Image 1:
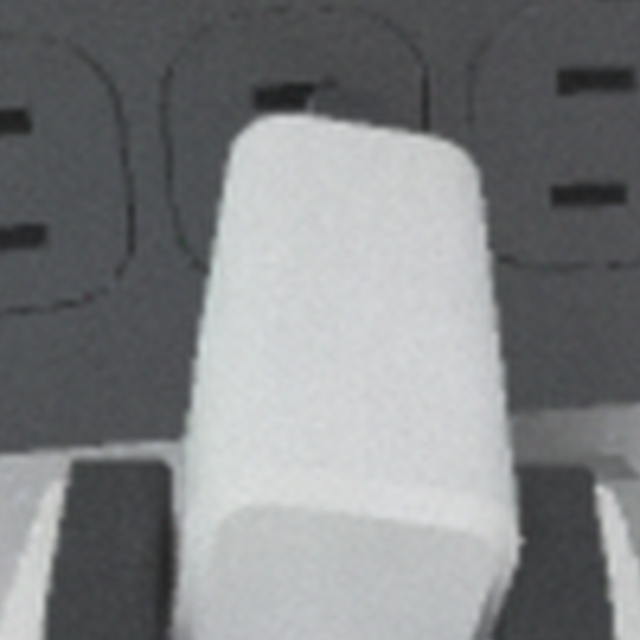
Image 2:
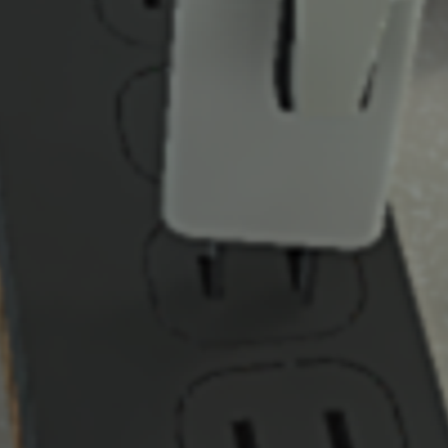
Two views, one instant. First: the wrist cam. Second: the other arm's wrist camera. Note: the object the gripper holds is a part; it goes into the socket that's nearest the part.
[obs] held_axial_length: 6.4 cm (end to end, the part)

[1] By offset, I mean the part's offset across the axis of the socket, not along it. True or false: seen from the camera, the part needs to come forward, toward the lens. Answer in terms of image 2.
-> False
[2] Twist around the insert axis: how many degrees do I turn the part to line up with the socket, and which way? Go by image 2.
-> 12°, counterclockwise
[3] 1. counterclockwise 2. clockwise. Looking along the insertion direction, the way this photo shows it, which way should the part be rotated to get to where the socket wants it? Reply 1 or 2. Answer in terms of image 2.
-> 1
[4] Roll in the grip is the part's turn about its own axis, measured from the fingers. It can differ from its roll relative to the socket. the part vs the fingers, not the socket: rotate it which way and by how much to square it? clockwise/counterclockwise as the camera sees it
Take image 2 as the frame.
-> counterclockwise, 10°
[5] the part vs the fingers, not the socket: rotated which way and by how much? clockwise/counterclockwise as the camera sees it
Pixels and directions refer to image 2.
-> clockwise, 10°
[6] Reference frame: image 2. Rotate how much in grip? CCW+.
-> +10°
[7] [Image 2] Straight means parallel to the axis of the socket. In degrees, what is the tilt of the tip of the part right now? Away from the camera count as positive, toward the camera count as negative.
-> -5°
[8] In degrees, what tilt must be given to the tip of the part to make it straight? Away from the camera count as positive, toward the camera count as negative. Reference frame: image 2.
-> +5°
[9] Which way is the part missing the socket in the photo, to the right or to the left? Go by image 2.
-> It's missing it to the right.
